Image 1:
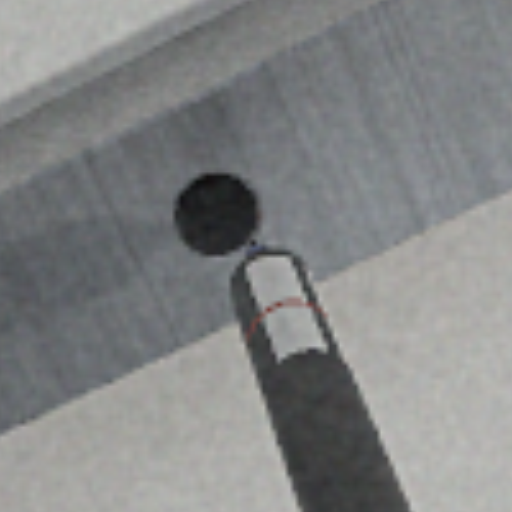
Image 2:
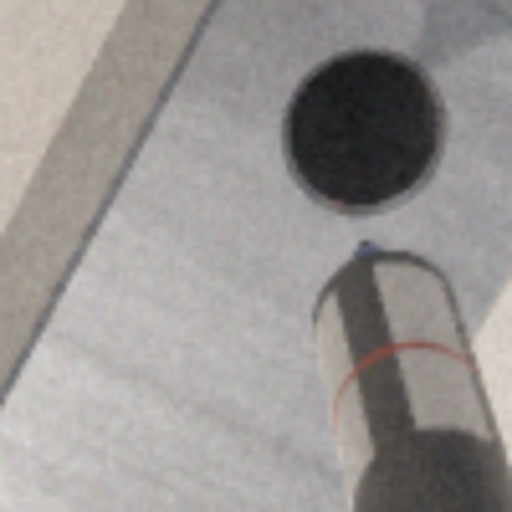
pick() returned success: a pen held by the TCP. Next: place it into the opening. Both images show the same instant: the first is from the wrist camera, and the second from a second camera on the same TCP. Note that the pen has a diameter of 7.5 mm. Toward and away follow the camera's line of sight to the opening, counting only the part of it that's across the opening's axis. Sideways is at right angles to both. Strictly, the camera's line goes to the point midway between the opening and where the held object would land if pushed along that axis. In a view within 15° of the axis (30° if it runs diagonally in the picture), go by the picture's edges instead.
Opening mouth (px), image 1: [216, 216]
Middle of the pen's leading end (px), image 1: [254, 245]
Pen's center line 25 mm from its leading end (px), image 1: [289, 339]
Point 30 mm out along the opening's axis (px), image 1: [245, 320]
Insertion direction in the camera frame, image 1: [-0.06, -0.54, 0.84]
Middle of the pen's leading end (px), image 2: [365, 247]
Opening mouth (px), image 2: [364, 133]
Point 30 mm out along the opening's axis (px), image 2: [430, 306]
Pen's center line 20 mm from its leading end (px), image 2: [400, 376]
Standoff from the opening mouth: 13 mm
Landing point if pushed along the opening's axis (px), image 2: [340, 176]
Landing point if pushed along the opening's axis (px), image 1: [241, 204]

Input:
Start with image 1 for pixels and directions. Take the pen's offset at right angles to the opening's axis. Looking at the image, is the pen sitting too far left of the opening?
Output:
No

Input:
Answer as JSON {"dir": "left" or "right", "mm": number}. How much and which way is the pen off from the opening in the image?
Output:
{"dir": "right", "mm": 3}

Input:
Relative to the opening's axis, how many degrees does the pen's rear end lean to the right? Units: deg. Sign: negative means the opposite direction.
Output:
1

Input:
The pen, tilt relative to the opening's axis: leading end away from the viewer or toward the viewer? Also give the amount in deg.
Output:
1° toward

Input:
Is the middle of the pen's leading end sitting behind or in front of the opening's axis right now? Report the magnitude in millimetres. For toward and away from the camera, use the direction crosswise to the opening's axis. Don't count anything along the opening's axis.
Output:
0 mm

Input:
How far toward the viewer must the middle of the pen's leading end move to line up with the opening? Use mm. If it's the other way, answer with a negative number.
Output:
0
